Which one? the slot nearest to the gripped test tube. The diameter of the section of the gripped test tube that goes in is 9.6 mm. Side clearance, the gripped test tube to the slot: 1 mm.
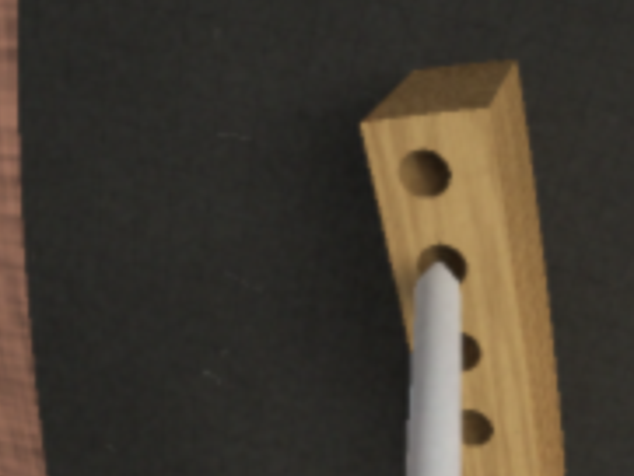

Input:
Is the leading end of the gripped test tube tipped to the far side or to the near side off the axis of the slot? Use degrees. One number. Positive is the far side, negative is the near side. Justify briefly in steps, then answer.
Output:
If it were straight, the gripped test tube would be seen about 28° from end-on
It's seen about 36° from end-on
Its back end leans 36 - 28 = 8° to the far side, so its leading end points to the near side
Answer: -8
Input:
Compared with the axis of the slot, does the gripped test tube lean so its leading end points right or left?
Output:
left
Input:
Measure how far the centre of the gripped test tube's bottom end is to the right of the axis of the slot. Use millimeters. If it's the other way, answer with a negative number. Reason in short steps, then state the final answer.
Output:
Leading end at (438, 266), slot at (442, 267)
Gap along the axis ≈ 1.3 mm
Pushed straight in, it lands at (439, 263)
Its miss has a component of 4.0 px left
Scale that way ≈ 4.4 px/mm
Offset = 4.0 / 4.4 = 0.9 mm
Answer: -0.9
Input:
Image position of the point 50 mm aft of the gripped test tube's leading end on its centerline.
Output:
(434, 425)
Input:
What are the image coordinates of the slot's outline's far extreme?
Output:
(433, 287)
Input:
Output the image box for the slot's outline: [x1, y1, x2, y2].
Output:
[417, 244, 467, 289]
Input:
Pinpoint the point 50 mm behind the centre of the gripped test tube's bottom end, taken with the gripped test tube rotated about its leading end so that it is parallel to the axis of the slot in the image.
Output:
(386, 383)
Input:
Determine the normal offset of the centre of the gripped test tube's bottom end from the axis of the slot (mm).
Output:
1.0 mm
